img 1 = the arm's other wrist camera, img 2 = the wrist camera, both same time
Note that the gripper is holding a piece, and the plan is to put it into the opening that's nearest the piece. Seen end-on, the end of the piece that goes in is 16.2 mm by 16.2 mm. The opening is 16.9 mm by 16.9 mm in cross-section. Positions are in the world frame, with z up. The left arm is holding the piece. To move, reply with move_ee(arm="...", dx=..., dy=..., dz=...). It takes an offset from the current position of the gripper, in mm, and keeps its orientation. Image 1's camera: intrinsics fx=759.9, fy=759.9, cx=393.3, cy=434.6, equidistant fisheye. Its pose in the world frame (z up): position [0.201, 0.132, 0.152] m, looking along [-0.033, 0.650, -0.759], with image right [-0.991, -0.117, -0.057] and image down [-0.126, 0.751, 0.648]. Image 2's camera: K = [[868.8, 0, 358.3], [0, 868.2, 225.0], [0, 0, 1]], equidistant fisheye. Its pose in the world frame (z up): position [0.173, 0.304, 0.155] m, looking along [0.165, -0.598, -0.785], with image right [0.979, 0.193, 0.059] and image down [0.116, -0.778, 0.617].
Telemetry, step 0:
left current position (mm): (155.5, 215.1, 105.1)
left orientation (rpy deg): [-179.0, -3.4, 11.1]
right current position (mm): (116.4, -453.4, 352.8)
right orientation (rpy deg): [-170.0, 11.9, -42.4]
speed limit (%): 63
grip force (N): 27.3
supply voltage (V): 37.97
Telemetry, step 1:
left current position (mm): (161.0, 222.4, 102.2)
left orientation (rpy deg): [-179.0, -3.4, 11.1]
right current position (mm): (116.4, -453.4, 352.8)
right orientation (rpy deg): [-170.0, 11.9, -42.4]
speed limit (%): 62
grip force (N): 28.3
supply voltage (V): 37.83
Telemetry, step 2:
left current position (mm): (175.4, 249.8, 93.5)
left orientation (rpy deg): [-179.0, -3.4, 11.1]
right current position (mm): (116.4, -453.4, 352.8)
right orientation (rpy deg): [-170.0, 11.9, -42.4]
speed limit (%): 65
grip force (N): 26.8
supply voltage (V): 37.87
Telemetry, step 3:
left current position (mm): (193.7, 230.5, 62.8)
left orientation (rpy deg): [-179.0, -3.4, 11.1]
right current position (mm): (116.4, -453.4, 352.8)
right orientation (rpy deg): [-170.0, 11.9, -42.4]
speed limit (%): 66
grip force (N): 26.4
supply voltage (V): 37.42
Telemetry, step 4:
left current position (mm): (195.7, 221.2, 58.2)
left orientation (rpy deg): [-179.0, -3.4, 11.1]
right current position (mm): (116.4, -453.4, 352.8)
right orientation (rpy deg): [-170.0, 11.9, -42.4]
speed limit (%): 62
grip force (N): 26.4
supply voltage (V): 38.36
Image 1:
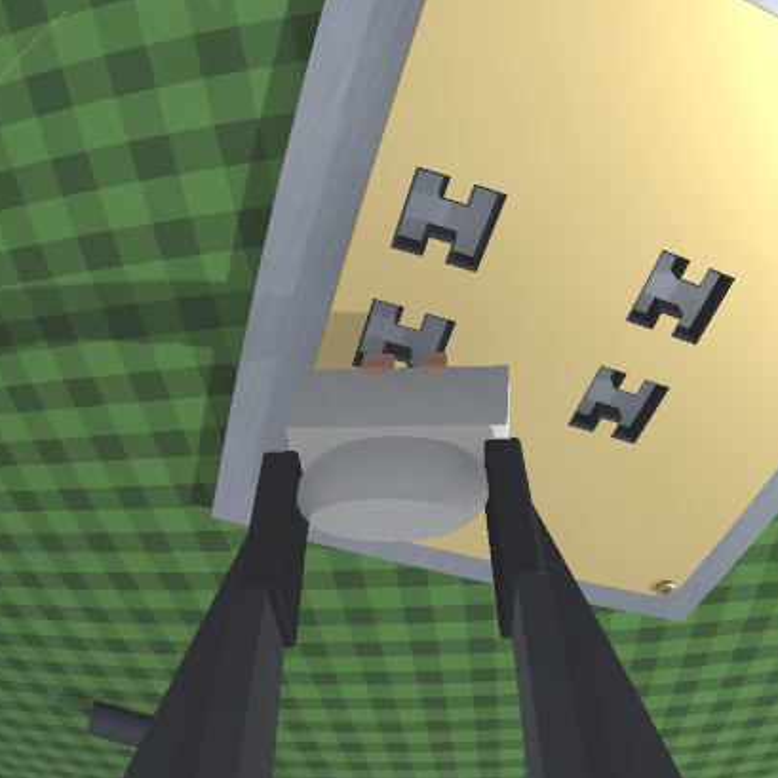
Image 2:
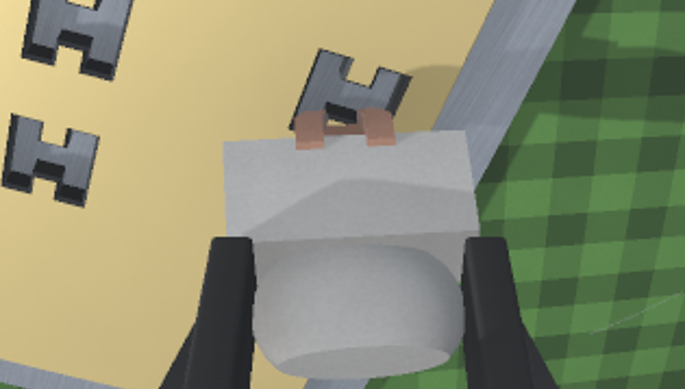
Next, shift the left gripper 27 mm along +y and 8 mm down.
move_ee(arm="left", dx=0.0, dy=27.0, dz=-8.0)
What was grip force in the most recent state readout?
26.4 N
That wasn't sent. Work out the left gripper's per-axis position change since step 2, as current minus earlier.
(20.3, -28.6, -35.3)
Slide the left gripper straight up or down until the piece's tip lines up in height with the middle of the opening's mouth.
move_ee(arm="left", dx=0.0, dy=0.0, dz=-12.8)
